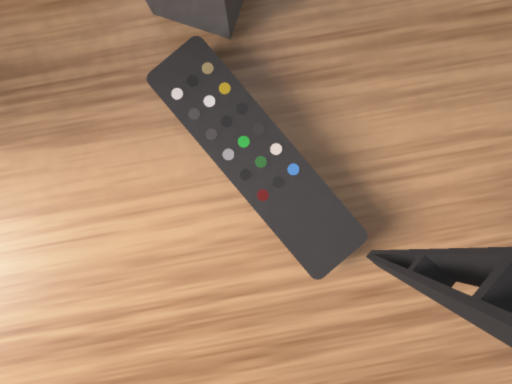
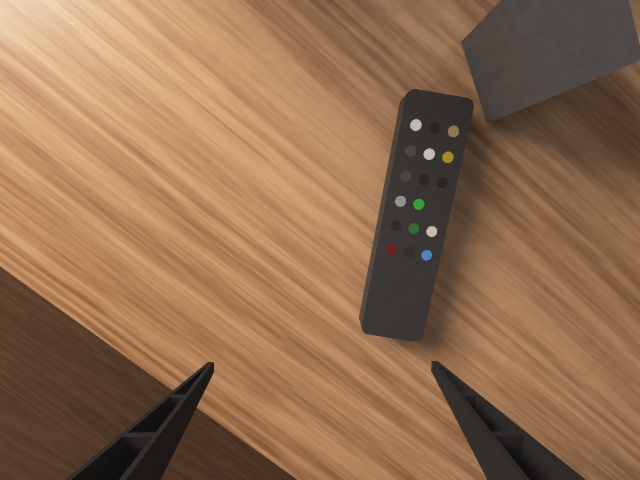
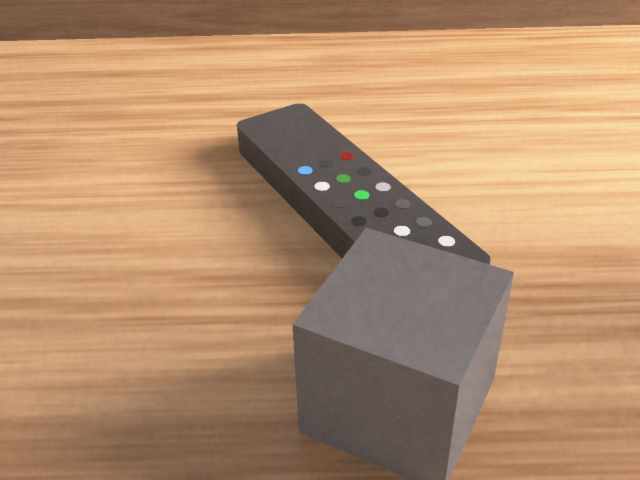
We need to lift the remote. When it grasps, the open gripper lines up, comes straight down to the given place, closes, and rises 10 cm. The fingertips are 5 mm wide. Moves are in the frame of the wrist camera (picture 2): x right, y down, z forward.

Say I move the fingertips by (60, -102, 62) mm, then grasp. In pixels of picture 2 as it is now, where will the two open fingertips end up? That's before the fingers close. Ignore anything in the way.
(335, 175) and (491, 174)

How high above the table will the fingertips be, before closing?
12 mm

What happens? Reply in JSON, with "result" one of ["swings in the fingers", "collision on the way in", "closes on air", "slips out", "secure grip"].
{"result": "secure grip"}

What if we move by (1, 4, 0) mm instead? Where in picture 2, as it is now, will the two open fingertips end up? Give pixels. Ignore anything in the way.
(216, 375) and (434, 373)

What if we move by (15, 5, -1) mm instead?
(245, 379) and (463, 378)
